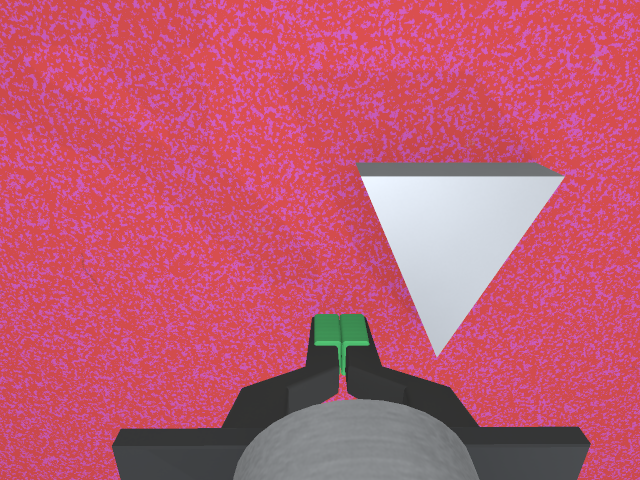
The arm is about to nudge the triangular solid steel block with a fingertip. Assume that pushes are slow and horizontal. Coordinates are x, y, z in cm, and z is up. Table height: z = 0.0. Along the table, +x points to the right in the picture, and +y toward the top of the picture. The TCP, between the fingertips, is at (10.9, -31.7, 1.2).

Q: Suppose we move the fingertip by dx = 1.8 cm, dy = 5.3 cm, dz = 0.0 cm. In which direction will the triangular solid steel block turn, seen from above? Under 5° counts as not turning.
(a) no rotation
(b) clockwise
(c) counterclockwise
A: b

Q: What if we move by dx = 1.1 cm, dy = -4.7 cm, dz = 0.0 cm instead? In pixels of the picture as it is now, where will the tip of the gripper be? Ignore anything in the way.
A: (362, 421)

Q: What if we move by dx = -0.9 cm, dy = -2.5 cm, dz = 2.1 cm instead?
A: (316, 423)

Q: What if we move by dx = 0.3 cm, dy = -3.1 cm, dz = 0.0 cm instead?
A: (345, 392)
